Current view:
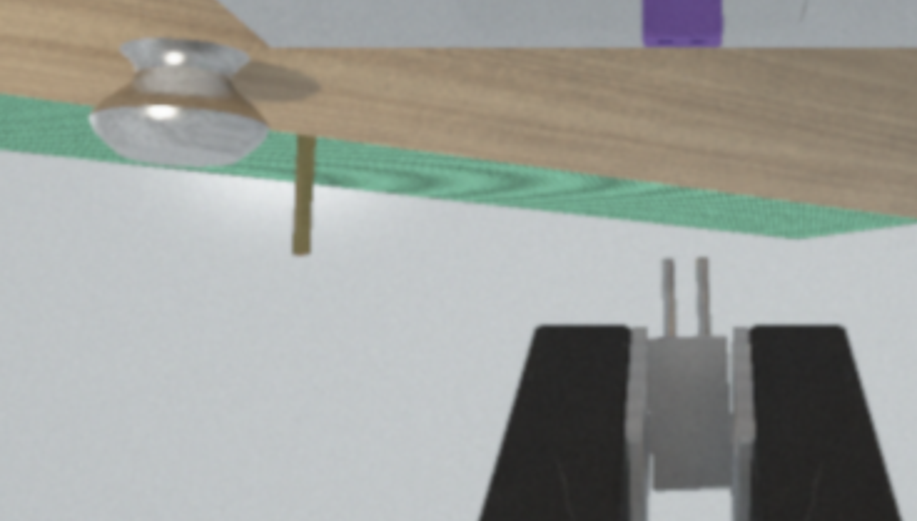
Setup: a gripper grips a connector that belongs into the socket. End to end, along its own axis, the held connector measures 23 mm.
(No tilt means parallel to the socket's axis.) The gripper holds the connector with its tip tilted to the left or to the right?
The tip is tilted to the left.
